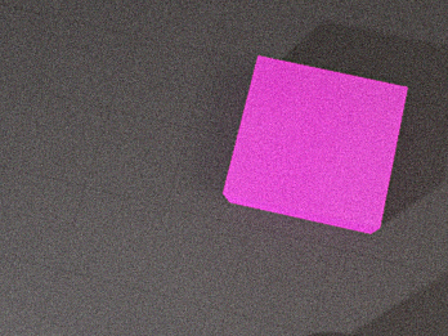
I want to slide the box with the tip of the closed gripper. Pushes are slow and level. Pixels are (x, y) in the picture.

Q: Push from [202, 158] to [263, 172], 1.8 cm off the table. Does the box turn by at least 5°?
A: Yes.
